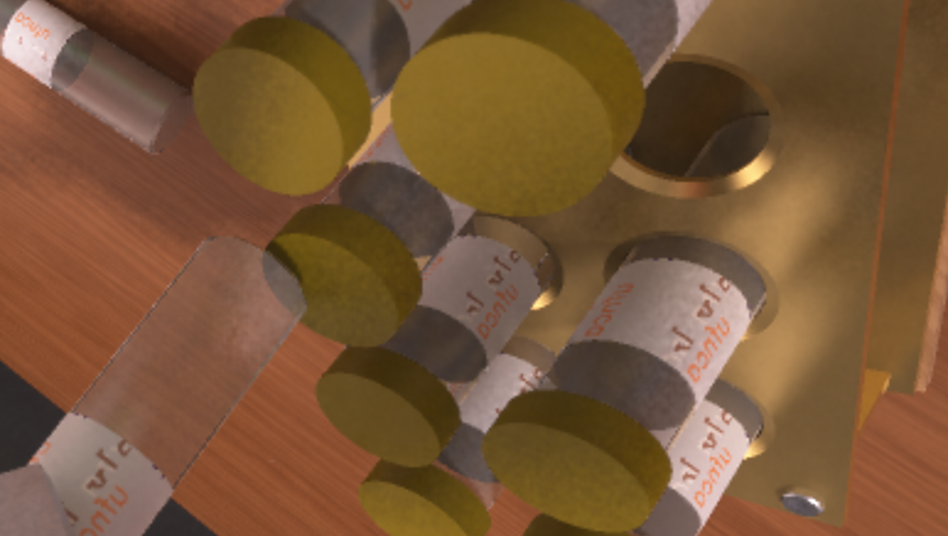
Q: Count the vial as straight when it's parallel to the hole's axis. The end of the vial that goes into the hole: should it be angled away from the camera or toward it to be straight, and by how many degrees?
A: Away from the camera, 4°
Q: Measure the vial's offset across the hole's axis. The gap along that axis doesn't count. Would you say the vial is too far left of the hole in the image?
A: Yes
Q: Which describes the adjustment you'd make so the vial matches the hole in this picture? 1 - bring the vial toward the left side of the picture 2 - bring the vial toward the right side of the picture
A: 2
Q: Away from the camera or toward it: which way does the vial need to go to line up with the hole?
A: toward
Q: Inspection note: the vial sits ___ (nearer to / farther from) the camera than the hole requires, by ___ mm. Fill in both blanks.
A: Farther from, 22 mm
